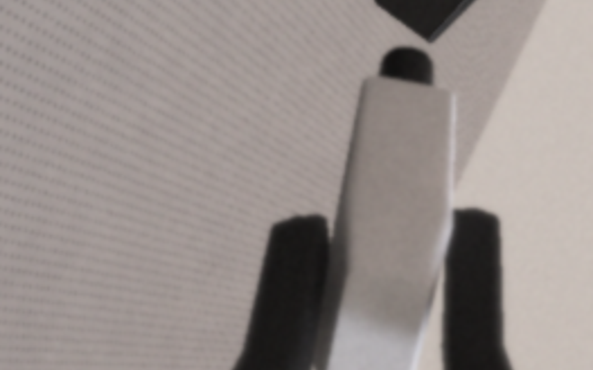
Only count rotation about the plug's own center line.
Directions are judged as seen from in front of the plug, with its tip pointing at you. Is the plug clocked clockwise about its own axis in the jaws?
no

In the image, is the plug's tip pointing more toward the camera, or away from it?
away
